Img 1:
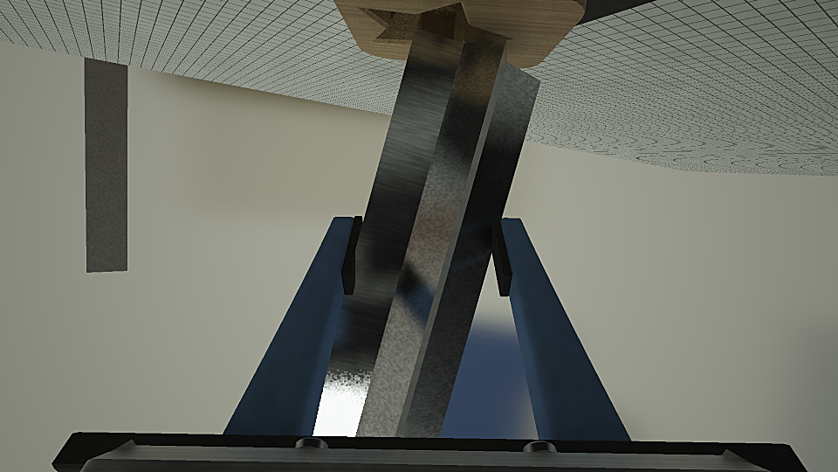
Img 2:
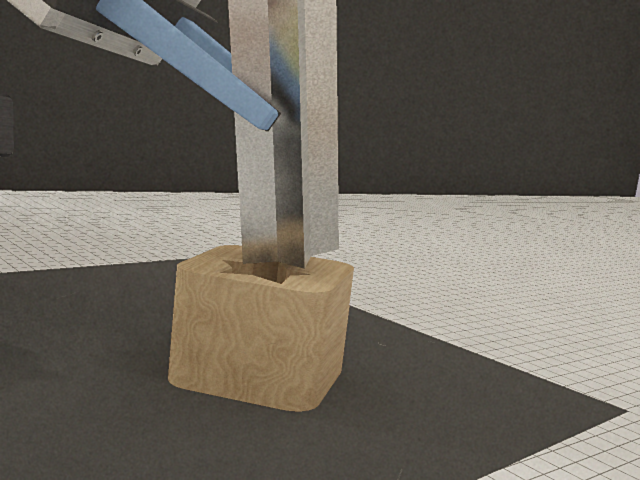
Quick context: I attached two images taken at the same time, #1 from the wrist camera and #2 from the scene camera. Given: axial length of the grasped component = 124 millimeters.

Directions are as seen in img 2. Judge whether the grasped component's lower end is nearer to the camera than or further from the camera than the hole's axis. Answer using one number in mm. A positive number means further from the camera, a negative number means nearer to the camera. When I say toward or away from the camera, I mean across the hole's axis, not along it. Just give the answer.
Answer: 11.2

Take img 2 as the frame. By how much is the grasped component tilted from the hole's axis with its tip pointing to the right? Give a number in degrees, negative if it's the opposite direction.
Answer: 8

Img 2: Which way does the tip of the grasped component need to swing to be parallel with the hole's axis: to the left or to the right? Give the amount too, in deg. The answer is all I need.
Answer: left, 8 deg

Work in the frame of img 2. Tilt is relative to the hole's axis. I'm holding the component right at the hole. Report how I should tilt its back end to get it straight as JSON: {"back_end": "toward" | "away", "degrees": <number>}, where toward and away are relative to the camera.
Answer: {"back_end": "away", "degrees": 9}

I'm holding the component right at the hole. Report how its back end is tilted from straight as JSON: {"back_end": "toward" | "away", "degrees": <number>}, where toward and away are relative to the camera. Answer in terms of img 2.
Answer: {"back_end": "toward", "degrees": 9}

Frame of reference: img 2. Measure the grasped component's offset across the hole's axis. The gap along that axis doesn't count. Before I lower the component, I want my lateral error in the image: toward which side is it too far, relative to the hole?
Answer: The right.

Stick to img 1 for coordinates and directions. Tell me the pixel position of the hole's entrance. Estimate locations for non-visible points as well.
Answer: (431, 32)

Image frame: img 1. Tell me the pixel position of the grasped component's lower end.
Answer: (472, 61)

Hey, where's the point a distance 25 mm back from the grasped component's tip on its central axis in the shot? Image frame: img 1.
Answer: (450, 140)

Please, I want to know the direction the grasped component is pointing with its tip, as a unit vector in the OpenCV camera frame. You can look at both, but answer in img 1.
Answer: [0.27, -0.96, -0.04]

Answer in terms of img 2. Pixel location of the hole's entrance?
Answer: (262, 268)

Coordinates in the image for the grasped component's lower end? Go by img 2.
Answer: (286, 251)

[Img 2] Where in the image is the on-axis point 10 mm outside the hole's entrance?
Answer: (265, 244)

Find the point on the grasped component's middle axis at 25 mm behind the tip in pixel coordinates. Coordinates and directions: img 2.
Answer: (284, 194)

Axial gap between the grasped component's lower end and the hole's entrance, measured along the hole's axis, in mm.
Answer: 5.9 mm

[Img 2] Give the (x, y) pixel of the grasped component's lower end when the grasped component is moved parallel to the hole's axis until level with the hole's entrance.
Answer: (285, 264)

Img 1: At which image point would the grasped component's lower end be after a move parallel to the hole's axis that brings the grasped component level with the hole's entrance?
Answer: (474, 42)
